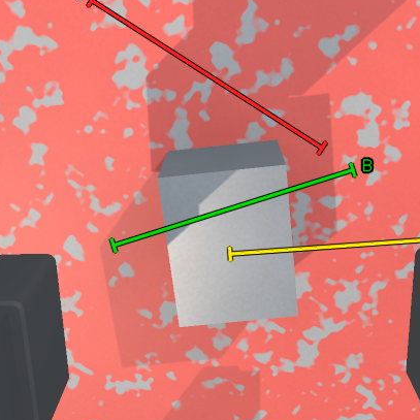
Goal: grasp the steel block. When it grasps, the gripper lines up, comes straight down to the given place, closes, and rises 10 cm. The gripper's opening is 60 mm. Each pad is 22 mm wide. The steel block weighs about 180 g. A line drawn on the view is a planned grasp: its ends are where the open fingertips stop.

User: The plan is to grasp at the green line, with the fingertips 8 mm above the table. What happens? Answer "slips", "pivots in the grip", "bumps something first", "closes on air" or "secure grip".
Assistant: secure grip
